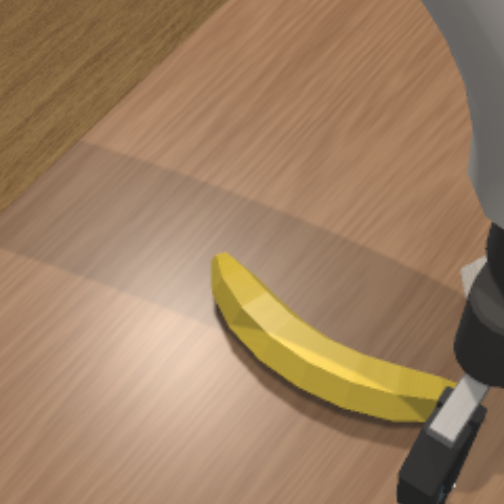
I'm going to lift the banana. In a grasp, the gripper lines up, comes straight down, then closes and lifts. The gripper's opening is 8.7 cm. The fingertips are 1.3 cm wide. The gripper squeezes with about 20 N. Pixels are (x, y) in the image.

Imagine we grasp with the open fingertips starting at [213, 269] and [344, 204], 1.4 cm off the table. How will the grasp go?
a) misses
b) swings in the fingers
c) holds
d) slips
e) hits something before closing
e
